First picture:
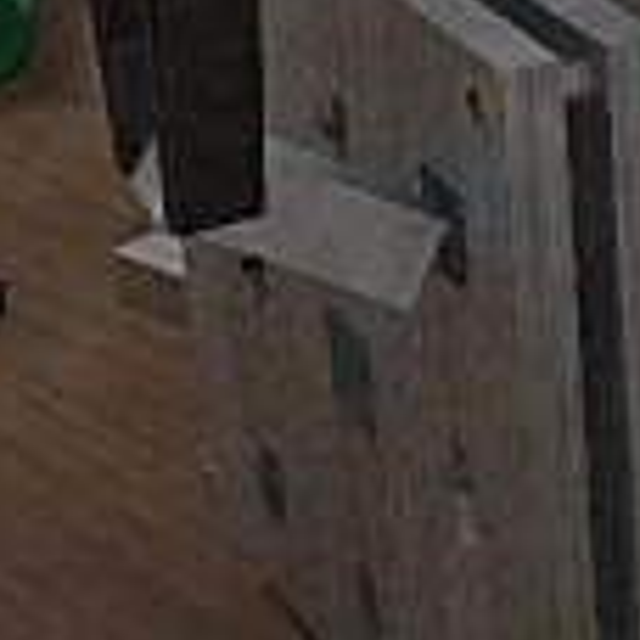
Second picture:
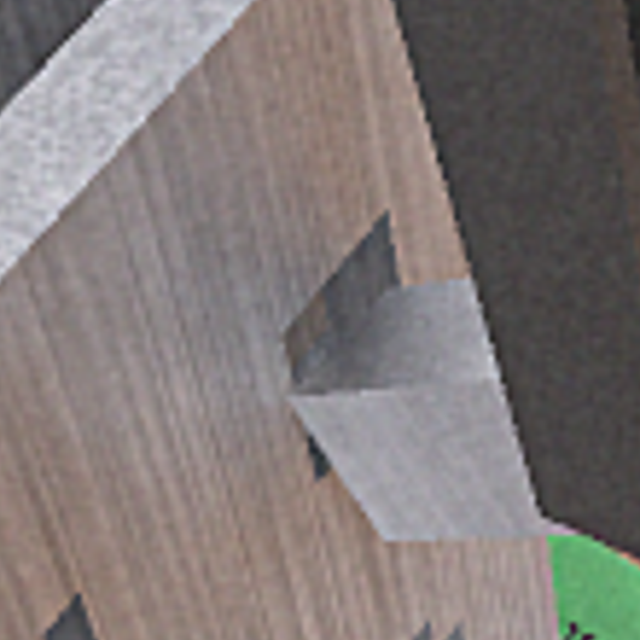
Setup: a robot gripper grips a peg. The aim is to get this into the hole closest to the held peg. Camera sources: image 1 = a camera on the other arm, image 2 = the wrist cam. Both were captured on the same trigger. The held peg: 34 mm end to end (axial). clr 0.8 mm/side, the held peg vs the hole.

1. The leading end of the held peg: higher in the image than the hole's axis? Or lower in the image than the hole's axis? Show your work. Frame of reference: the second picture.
Tip at (382, 417), hole at (351, 350)
Gap along the axis ≈ 3.1 mm
Pushed straight in, it lands at (342, 399)
Its miss has a component of 49.2 px down in the image
Scale that way ≈ 16.1 px/mm
Offset = 49.2 / 16.1 = 3.1 mm
Final answer: lower

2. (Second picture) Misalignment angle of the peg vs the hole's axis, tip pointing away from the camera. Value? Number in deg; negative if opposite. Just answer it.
27

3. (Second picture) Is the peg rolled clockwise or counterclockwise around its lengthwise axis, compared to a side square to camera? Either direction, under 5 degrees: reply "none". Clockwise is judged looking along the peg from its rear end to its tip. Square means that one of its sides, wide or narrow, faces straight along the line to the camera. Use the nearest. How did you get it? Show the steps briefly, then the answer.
Across its tip, its midline runs from (335, 343) to (427, 487)
Square to the camera, that would run from (369, 325) to (394, 505)
So it's rolled about 33° counterclockwise
Final answer: counterclockwise

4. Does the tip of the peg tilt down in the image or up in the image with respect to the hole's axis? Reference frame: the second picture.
down

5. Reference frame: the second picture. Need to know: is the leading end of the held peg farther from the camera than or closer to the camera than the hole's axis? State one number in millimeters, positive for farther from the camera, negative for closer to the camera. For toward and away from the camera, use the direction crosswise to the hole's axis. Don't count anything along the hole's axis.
0.8
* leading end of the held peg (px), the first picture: (414, 249)
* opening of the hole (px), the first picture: (443, 228)
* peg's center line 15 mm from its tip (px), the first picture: (304, 210)
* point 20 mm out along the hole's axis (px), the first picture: (283, 269)
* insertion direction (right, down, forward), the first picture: [0.92, -0.16, 0.36]
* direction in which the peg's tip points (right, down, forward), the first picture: [0.85, 0.38, 0.37]
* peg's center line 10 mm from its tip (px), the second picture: (478, 408)
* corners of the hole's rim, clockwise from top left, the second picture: (388, 208), (415, 363), (316, 485), (281, 334)
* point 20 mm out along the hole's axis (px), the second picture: (614, 464)
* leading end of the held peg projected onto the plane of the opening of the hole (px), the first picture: (438, 243)
